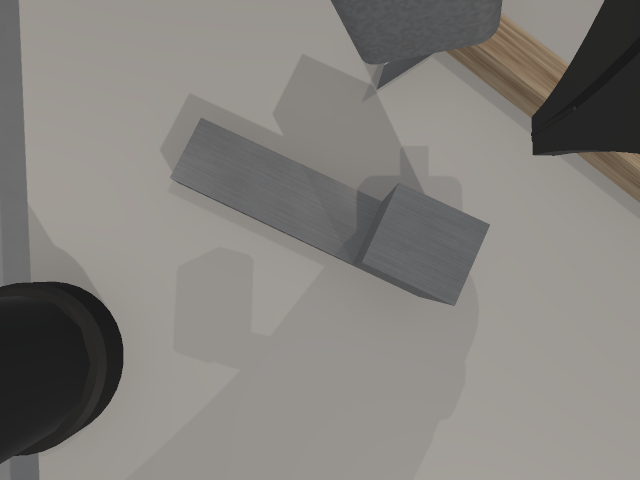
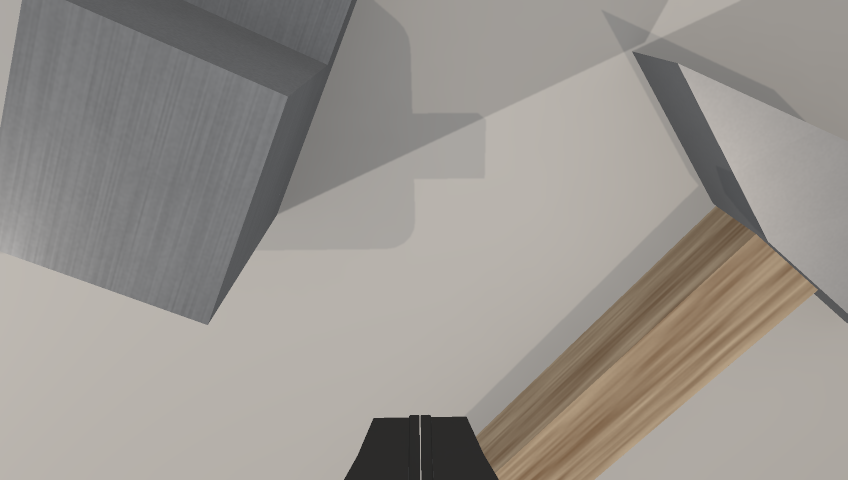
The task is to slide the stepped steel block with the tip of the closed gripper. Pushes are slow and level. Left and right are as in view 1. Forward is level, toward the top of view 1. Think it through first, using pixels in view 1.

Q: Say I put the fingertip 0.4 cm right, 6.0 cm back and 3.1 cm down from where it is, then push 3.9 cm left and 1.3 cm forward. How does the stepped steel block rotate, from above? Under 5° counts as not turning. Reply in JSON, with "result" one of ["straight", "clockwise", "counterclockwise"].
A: Center of mass: (356, 225)
Path: (517, 275) to (440, 250)
The line of the push goes through the center of mass.
That leaves almost no lever to turn it.
Answer: {"result": "straight"}
